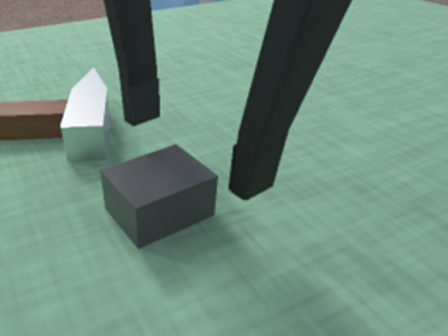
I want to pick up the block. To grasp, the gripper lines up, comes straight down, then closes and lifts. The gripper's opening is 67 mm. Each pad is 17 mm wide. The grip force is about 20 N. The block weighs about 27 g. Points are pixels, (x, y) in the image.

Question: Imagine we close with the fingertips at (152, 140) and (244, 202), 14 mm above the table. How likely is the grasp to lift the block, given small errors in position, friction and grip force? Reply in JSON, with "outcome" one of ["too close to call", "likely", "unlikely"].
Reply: {"outcome": "likely"}
